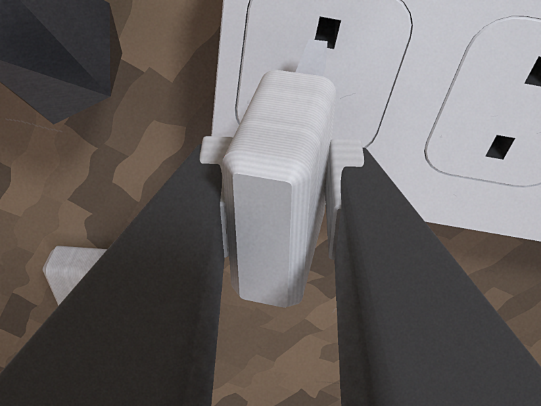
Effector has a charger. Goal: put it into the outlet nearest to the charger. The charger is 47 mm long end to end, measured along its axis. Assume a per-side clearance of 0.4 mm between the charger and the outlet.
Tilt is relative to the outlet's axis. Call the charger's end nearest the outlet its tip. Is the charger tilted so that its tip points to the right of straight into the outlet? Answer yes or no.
yes
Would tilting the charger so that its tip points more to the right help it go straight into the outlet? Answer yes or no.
no
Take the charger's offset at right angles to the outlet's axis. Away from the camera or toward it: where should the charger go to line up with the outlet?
Toward it
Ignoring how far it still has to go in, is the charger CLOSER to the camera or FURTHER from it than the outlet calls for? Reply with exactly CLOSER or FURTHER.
FURTHER
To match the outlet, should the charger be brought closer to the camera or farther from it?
Closer
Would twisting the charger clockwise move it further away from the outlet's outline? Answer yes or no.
No
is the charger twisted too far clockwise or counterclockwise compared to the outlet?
counterclockwise
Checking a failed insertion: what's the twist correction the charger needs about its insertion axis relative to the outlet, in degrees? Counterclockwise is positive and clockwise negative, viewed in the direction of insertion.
-8°
